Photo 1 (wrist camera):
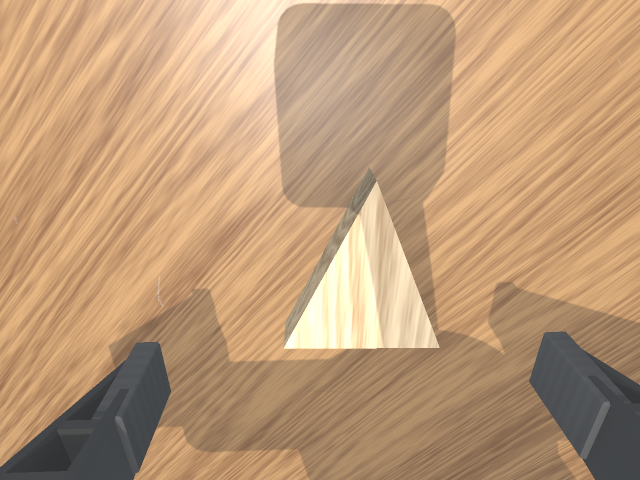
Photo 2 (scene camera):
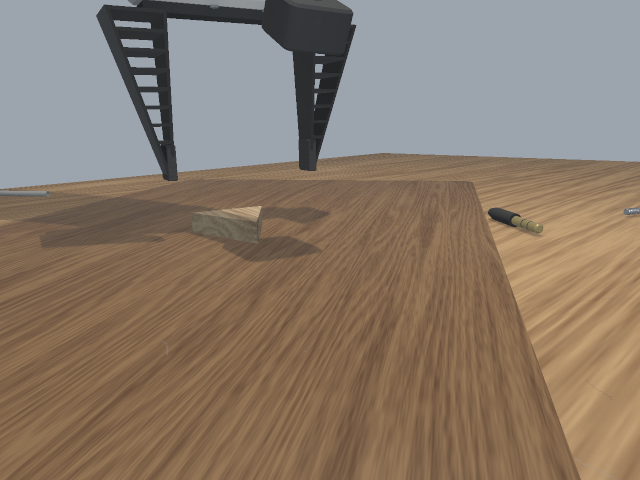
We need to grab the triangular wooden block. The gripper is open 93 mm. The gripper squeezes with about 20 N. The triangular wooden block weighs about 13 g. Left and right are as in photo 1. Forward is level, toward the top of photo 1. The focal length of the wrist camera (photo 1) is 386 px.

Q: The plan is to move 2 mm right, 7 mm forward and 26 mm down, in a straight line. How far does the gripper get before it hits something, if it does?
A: All the way
